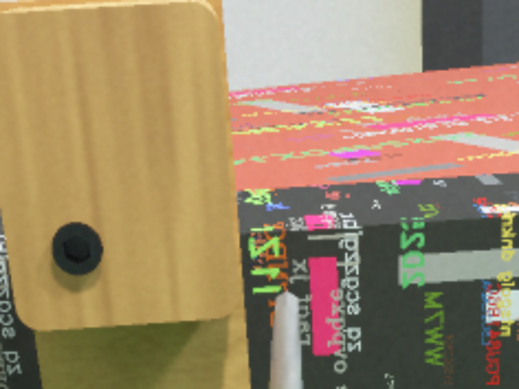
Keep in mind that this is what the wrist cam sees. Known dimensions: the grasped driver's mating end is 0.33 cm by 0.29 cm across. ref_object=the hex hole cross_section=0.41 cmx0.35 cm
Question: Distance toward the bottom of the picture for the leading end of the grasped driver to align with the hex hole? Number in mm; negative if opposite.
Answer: -4.3
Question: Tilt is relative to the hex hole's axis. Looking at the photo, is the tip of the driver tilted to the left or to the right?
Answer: To the right.
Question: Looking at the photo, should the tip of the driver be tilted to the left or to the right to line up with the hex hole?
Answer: To the left.
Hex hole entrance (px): (76, 249)
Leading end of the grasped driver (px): (286, 304)
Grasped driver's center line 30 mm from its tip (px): (286, 358)
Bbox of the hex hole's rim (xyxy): [63, 235, 90, 264]
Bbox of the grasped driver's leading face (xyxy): [275, 291, 298, 316]
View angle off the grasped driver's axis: 11 degrees
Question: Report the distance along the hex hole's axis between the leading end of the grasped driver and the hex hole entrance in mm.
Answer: Can't tell exactly when looking along the axis: roughly 4 to 25 mm. A side view would help.
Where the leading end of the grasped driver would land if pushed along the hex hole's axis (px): (281, 279)
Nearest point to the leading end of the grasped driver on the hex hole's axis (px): (66, 273)
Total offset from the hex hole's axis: 28.4 mm
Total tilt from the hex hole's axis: 3 degrees
